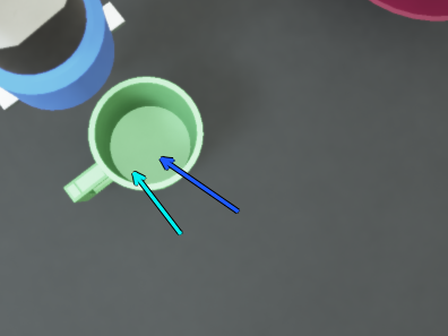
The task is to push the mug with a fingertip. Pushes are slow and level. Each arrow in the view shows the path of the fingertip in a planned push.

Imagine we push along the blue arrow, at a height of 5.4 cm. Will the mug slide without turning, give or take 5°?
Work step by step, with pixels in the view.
The push goes from (237, 210) to (162, 159).
In the view, it goes mostly left.
The center of mass is at (142, 146).
The push's line passes through the center of mass.
Pushing left, through the center of mass, slides it with almost no turn.
Answer: Yes.
